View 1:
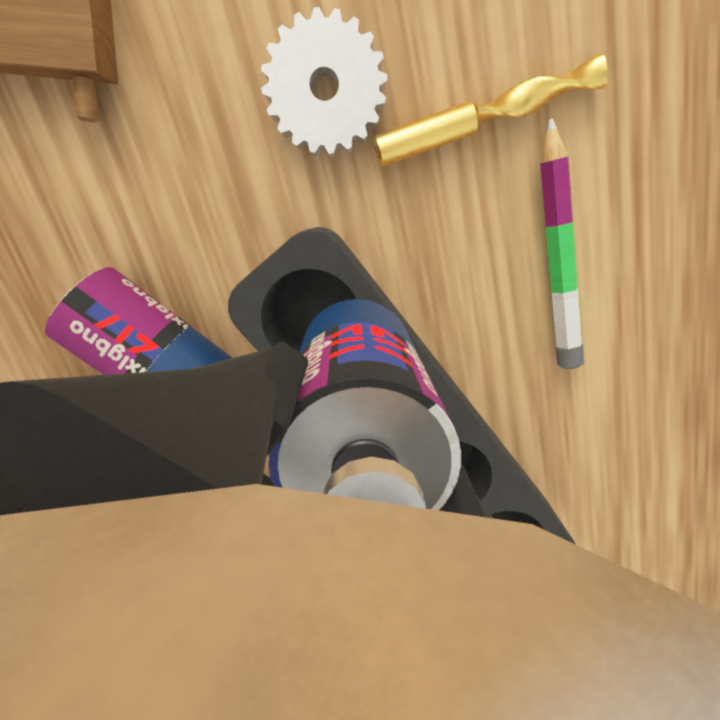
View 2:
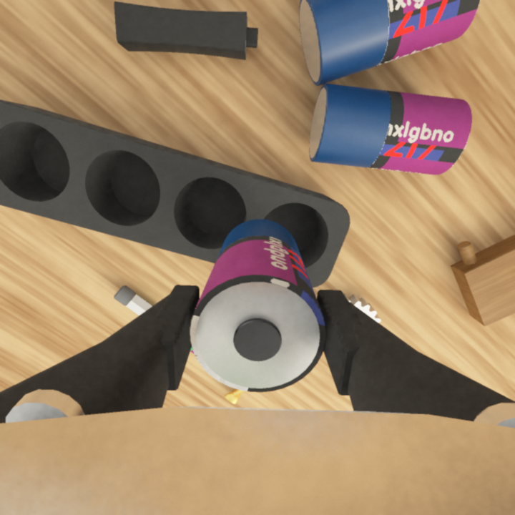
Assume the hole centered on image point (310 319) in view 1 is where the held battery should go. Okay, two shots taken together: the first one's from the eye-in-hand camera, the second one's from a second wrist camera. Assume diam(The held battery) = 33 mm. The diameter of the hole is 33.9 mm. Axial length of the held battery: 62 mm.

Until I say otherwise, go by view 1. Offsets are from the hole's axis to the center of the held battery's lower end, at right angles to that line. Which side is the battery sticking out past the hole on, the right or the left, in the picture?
right

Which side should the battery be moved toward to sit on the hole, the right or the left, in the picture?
left

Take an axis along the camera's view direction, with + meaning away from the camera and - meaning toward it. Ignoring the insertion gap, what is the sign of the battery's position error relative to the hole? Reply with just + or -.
+
